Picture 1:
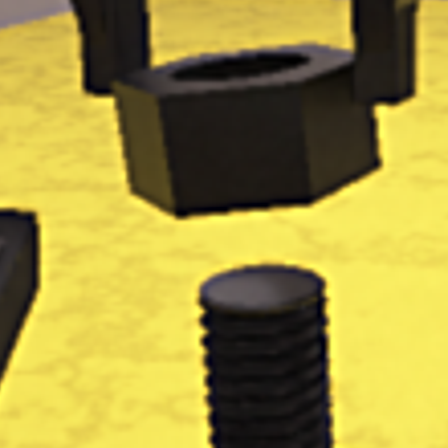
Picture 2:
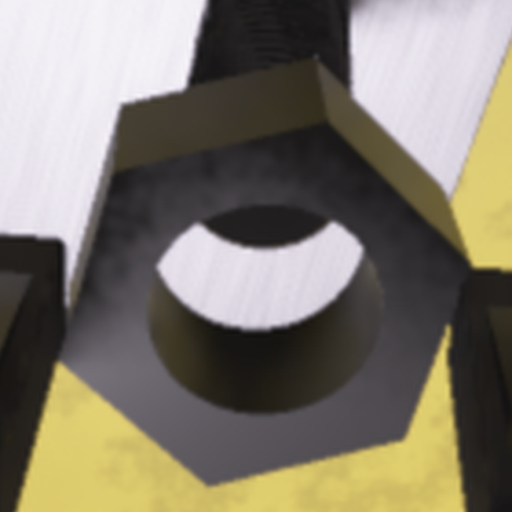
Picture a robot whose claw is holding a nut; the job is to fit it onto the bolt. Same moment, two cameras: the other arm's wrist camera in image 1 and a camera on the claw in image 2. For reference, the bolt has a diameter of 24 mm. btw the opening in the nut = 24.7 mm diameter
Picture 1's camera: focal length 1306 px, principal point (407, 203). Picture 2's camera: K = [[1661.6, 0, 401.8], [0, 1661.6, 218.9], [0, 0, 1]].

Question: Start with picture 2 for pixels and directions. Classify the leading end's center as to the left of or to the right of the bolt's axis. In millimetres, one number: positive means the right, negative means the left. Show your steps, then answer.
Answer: Leading end at (258, 232), bolt at (263, 170)
Gap along the axis ≈ 18.5 mm
Pushed straight on, it lands at (263, 170)
Its miss has a component of 0.0 px to the left
Scale that way ≈ 7.98 px/mm
Offset = 0.0 / 7.98 = 0.0 mm
Answer: 0.0

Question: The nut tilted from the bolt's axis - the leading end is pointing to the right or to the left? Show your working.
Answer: Leading end at (258, 232)
20 mm back along its center line: (265, 310)
If it were straight, that would be at (251, 313)
The difference has a component of 13.5 px to the right
At about 9.58 px/mm, that's 13.5 / 9.58 = 1.4 mm
Its tail end leans asin(1.4 / 20) = 4° that way, so its leading end points to the left
Answer: left
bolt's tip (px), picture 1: (262, 282)
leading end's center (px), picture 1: (256, 182)
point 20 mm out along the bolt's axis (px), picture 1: (255, 174)
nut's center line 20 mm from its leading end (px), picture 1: (240, 69)
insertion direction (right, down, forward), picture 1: [0.03, 0.96, 0.28]
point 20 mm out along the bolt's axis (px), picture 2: (258, 238)
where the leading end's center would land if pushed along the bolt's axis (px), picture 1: (262, 282)
